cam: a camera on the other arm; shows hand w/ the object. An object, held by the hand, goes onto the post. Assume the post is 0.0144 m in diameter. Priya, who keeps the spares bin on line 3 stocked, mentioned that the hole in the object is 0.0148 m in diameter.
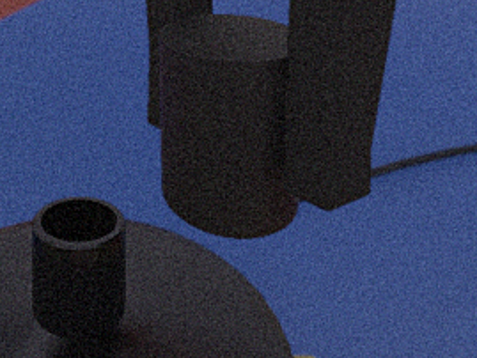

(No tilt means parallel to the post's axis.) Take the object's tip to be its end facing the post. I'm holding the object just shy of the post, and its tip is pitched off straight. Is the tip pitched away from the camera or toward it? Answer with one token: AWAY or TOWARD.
AWAY
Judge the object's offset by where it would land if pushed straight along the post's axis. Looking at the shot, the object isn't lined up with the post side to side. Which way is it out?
Right
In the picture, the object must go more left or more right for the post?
More left
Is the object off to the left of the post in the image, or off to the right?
It's off to the right.
